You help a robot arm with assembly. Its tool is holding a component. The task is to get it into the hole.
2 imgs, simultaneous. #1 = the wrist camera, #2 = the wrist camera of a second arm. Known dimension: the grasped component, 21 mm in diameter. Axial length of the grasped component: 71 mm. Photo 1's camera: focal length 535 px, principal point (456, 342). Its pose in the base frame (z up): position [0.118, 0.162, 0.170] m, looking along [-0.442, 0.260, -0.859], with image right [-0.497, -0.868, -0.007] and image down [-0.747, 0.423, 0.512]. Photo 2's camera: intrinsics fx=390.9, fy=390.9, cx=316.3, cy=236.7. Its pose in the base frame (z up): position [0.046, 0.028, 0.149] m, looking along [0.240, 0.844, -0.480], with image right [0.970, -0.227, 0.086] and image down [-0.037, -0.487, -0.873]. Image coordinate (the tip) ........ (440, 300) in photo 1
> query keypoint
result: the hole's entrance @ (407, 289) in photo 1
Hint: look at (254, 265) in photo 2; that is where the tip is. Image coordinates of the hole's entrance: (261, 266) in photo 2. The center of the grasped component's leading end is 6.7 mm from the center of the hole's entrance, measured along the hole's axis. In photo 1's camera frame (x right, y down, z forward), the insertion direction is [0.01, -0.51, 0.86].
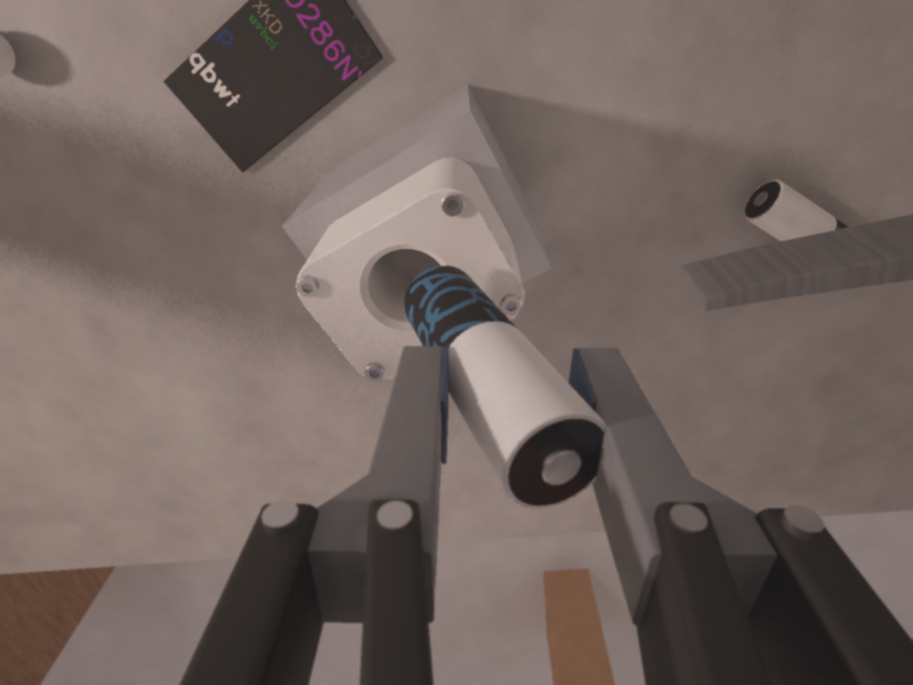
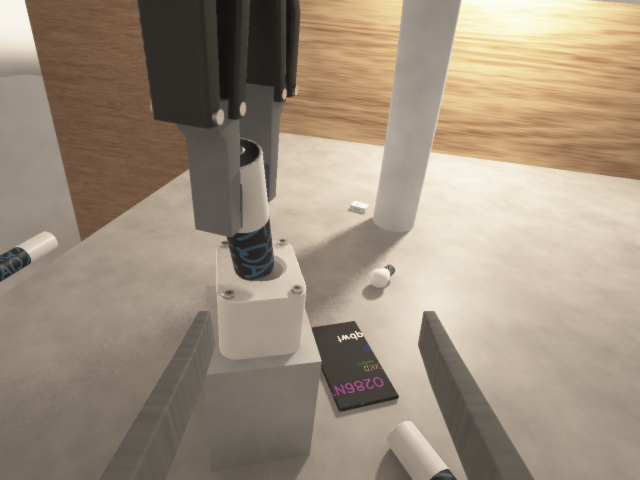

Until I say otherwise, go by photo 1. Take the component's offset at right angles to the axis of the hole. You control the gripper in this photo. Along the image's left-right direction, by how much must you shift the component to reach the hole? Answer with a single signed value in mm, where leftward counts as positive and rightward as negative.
+9.6 mm

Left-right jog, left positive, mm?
9.6 mm

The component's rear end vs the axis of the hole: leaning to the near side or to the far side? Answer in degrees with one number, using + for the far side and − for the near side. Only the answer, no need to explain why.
-4

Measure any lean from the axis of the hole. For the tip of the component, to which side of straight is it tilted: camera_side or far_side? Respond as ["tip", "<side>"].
["tip", "far_side"]
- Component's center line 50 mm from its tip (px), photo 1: (512, 399)
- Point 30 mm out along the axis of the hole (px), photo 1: (397, 342)
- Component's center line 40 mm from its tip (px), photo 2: (244, 208)
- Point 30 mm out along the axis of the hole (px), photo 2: (262, 217)
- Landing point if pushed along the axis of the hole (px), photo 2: (254, 275)
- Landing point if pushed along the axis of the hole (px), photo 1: (440, 290)

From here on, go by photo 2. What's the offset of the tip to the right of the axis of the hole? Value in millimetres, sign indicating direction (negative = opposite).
-3.9

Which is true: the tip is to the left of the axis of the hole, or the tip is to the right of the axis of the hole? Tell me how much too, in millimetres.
Left, 3.9 mm
